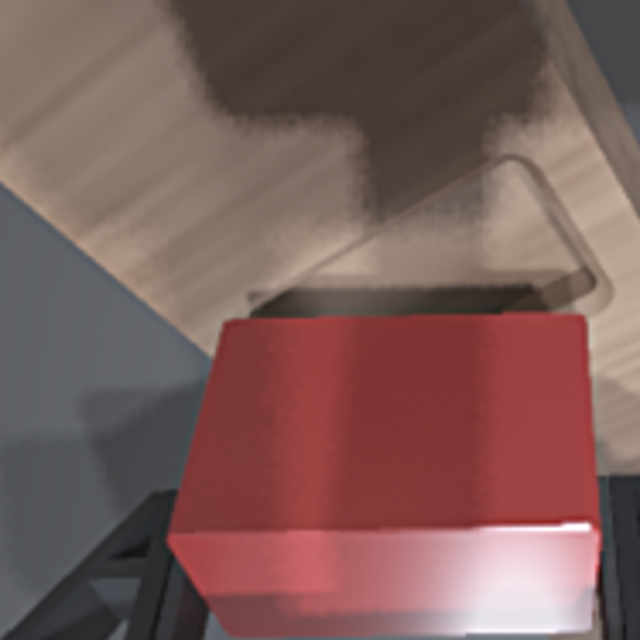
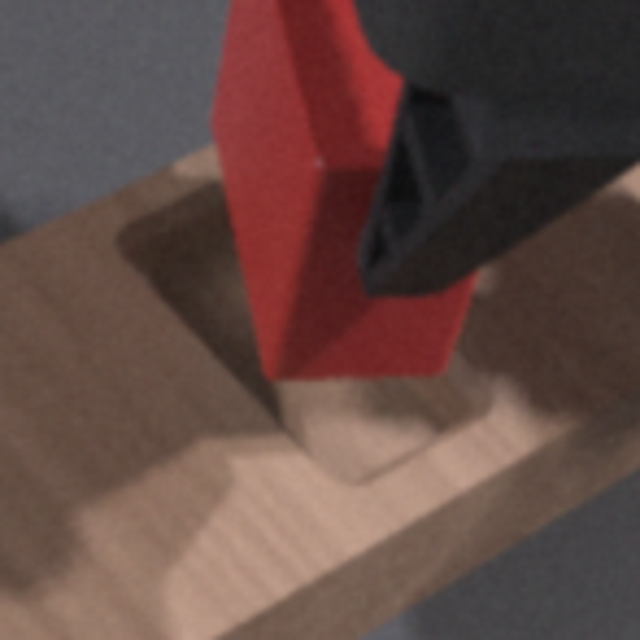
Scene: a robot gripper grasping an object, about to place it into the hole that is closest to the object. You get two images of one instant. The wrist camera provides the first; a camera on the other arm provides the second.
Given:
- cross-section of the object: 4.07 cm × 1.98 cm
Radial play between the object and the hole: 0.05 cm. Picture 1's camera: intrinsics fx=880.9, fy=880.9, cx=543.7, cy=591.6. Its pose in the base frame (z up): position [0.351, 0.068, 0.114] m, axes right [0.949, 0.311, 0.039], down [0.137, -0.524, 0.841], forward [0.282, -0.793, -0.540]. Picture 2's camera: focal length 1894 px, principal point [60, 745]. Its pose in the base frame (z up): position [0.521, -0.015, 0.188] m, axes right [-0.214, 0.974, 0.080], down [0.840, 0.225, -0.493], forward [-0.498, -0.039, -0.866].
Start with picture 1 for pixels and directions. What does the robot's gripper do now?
Turn the object 29.5 deg counterclockwise, as seen from its tail end. Then guide it straight in.
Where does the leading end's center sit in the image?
[415, 380]
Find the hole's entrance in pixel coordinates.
[420, 312]
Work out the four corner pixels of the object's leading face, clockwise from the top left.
[218, 317], [588, 310], [583, 433], [268, 439]
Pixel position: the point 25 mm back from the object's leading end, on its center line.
[400, 552]
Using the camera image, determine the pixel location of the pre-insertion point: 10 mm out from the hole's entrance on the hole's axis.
[417, 367]
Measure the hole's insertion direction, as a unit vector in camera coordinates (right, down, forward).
[-0.04, -0.84, 0.54]
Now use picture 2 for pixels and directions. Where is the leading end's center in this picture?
[323, 241]
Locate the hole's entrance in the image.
[301, 318]
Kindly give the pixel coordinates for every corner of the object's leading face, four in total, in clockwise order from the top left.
[208, 116], [373, 112], [447, 376], [266, 384]
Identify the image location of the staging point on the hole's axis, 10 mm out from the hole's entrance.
[318, 256]
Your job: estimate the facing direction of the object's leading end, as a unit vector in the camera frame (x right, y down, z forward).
[-0.06, 0.51, 0.86]
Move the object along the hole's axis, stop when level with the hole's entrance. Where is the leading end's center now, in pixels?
[302, 317]
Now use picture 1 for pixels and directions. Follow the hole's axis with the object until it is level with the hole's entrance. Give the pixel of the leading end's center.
[419, 311]
